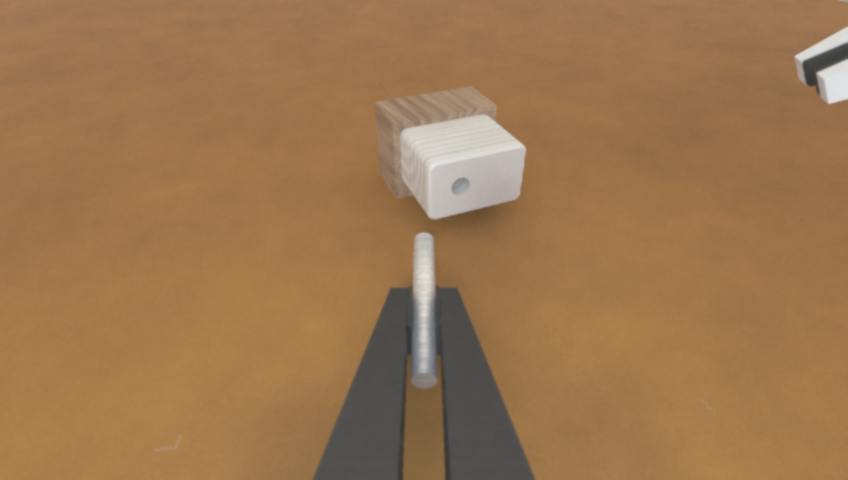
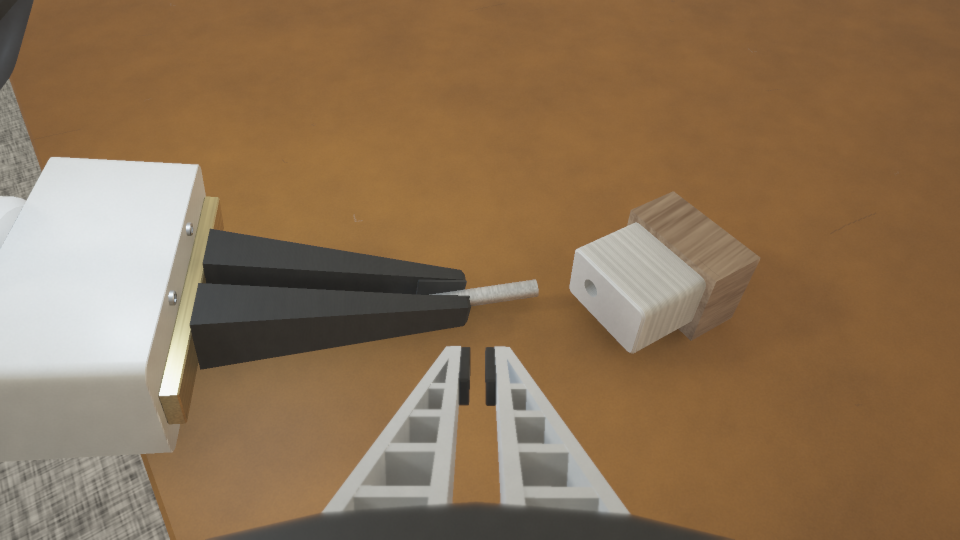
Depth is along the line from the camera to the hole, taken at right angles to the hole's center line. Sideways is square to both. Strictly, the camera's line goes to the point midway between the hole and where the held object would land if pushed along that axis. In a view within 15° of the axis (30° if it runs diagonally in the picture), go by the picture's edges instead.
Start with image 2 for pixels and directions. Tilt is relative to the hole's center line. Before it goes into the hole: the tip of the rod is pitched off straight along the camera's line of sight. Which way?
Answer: Toward the lens
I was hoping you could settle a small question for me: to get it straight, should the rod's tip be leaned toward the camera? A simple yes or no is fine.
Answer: No
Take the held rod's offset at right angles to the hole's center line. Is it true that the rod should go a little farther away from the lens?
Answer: No
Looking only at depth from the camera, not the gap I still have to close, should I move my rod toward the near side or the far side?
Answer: Toward the near side.
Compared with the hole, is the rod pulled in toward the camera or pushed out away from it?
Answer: Pushed out
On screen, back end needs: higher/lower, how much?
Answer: Lower, 17°
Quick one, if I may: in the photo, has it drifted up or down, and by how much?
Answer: Up, 9.6 mm
